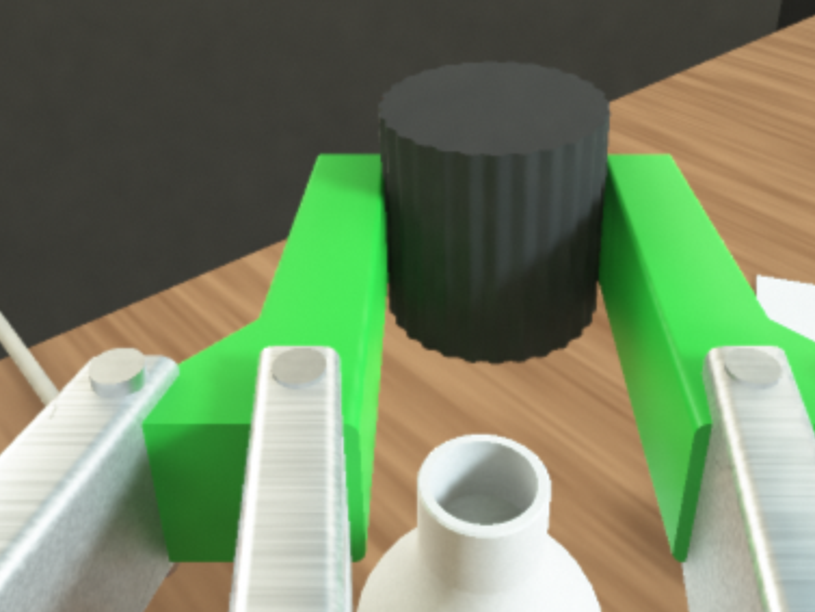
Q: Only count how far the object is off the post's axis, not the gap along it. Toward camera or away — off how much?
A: 1 mm toward the camera.
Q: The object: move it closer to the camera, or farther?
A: Farther
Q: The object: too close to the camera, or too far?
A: Too close
